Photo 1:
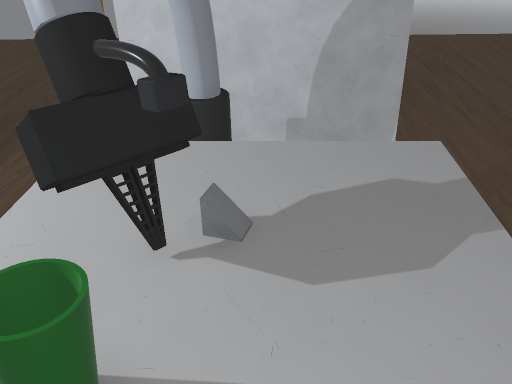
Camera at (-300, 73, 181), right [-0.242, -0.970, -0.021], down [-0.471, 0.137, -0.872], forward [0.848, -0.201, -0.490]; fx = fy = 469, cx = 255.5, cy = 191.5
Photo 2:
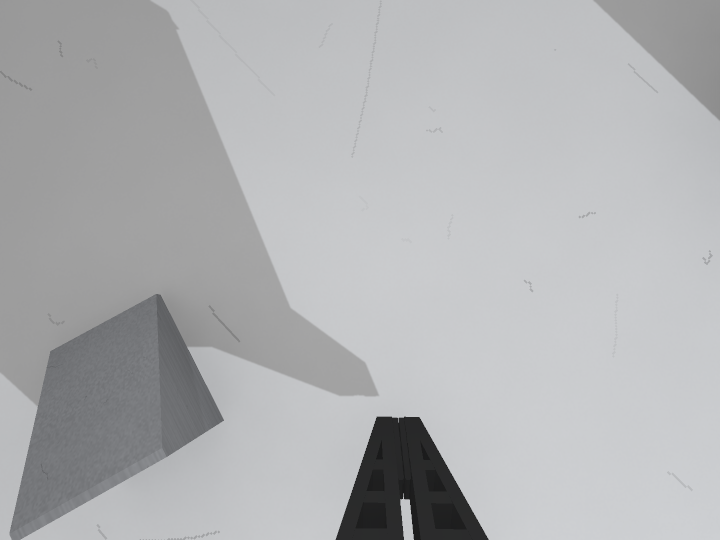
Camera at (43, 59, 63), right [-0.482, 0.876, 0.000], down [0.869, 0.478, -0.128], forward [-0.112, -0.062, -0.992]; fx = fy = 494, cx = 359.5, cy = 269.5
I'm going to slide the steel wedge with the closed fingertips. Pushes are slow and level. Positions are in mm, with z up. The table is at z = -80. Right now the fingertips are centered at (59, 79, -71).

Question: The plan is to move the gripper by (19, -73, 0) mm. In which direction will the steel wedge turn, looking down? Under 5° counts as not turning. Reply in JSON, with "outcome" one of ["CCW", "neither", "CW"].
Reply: {"outcome": "CCW"}
